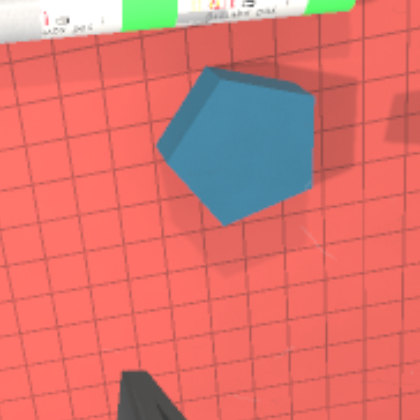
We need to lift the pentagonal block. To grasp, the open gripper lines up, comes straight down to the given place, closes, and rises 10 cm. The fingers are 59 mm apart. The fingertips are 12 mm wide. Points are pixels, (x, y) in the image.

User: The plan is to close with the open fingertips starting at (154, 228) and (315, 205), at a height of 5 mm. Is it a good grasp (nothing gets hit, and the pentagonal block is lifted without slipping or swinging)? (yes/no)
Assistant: no
